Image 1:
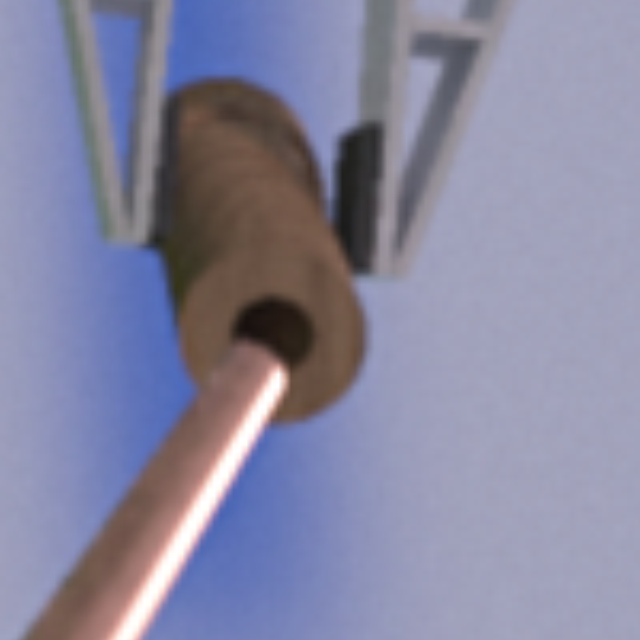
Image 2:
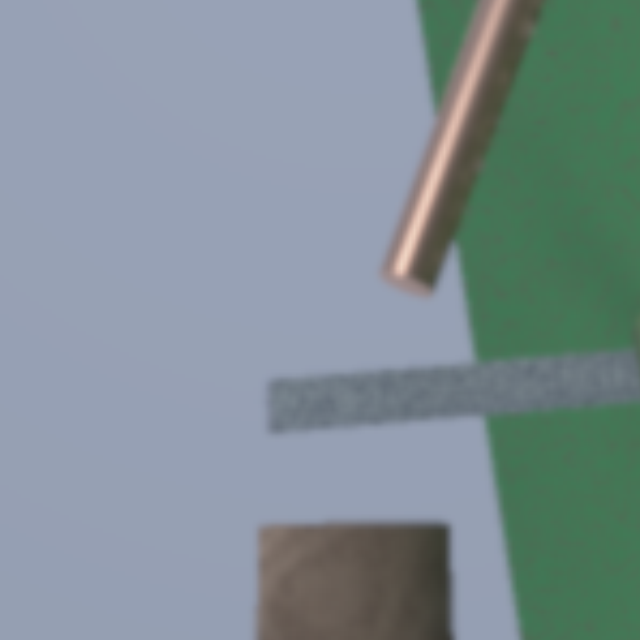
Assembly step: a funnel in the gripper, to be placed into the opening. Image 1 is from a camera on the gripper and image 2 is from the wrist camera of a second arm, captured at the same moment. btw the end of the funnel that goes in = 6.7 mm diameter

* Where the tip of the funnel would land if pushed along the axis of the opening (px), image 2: (411, 522)
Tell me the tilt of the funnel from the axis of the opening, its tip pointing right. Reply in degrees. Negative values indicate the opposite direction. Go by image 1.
23
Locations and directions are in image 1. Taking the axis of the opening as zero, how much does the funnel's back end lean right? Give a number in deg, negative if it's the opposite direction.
-23
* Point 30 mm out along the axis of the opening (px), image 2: (350, 190)
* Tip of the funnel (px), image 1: (250, 374)
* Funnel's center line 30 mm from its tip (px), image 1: (132, 559)
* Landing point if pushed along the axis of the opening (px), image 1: (224, 278)
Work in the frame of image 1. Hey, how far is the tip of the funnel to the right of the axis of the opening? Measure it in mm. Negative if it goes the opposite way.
-2.7
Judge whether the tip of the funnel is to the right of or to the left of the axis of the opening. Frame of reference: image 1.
Left
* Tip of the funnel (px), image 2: (405, 284)
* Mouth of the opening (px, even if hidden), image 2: (354, 525)
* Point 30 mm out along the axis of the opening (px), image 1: (321, 494)
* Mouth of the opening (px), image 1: (272, 336)
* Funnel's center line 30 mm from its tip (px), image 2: (509, 7)
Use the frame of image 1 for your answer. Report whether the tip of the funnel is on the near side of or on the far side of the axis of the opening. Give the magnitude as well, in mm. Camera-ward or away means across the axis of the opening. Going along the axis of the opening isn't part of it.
Near side, 6.4 mm
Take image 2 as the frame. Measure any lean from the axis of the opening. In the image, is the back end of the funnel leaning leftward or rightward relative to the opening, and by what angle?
Rightward, 22°
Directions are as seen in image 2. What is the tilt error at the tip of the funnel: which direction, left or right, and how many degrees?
Left, 22°
